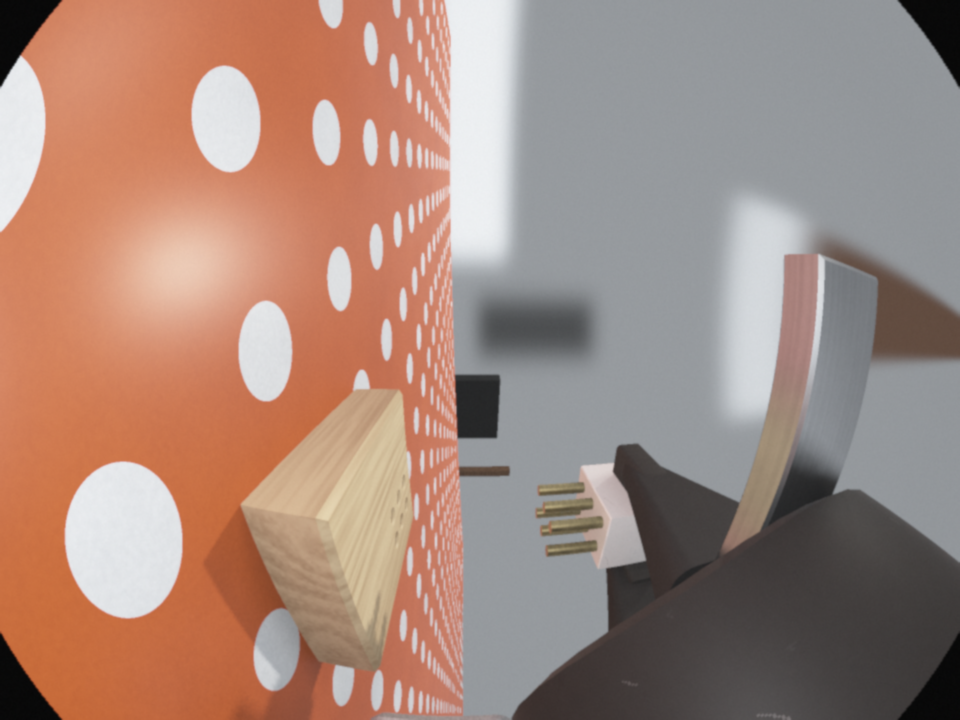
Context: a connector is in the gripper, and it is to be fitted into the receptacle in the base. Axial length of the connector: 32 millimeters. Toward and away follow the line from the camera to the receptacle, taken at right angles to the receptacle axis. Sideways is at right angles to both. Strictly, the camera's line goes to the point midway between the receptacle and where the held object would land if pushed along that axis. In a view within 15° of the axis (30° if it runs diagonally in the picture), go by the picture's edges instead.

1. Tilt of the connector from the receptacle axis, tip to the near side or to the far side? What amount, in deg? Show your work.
If it were straight, the connector would be seen about 101° from end-on
It's seen about 101° from end-on
Its rear end leans 101 - 101 = 0°
So: 0°
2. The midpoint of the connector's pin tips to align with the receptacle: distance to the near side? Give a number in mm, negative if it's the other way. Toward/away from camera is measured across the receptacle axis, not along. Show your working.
Tip at (542, 519), receptacle at (400, 510)
Gap along the axis ≈ 37.5 mm
Pushed straight in, it lands at (397, 520)
Its miss has a component of 2.8 px to the near side
Scale that way ≈ 0.78 px/mm
Offset = 2.8 / 0.78 = 3.6 mm
So: -3.6
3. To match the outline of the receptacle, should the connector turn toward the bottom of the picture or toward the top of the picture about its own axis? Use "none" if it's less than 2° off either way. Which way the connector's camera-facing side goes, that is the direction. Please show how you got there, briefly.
Across its tip, its midline runs from (540, 533) to (544, 504)
Matched to the receptacle, that would run from (540, 533) to (544, 504)
So it's rolled about 0°
So: none
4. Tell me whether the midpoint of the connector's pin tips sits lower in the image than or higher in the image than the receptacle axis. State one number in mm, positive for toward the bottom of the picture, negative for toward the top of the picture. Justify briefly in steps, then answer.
Tip at (542, 519), receptacle at (400, 510)
Gap along the axis ≈ 37.5 mm
Pushed straight in, it lands at (397, 520)
Its miss has a component of 10.2 px toward the bottom of the picture
Scale that way ≈ 3.66 px/mm
Offset = 10.2 / 3.66 = 2.8 mm
So: 2.8
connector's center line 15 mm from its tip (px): (596, 514)
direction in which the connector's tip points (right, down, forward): [-1.00, 0.00, -0.02]
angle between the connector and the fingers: 90°
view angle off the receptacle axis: 78°
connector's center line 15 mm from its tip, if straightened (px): (596, 514)
